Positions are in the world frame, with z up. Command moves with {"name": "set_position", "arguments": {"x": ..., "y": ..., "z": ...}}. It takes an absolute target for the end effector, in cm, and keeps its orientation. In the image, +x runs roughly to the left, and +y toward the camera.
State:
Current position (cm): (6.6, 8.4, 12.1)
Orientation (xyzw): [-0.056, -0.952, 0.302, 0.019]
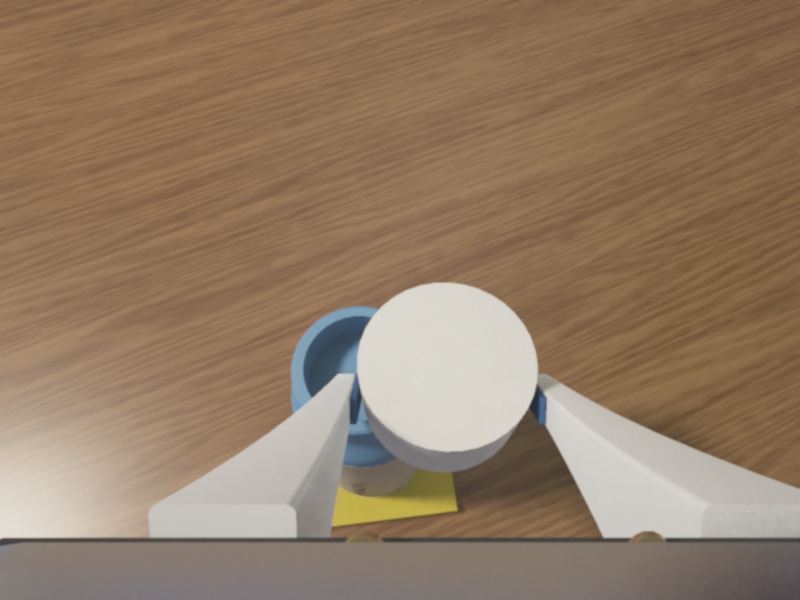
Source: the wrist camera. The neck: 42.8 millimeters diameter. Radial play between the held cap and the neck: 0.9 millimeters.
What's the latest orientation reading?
[-0.056, -0.952, 0.302, 0.019]
